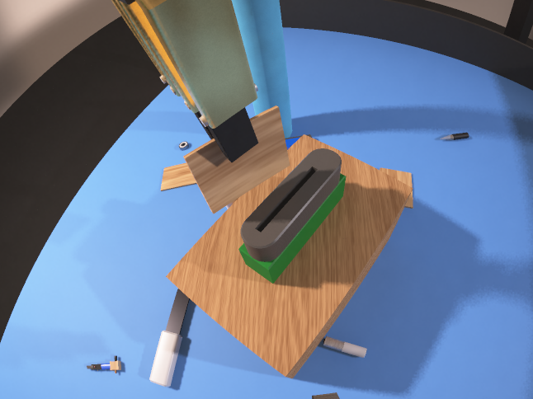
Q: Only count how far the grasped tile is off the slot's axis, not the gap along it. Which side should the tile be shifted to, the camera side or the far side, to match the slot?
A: The camera side, 6.9 mm.
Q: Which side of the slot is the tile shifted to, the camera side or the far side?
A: The far side, 6.9 mm.
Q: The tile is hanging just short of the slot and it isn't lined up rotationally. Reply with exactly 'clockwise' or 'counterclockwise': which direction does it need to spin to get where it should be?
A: counterclockwise
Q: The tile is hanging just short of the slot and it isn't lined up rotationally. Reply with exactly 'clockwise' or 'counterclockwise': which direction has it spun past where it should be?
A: clockwise
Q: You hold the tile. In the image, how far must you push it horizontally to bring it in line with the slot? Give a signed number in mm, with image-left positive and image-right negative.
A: -22.3 mm
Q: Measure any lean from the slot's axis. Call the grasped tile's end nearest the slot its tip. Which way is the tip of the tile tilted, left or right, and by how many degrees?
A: Right, 3 degrees
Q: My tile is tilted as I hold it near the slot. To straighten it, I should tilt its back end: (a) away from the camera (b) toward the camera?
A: b
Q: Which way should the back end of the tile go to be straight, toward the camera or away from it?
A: Toward the camera, by 7°.
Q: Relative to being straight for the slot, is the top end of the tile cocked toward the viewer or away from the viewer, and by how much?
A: Away from the viewer, 7°
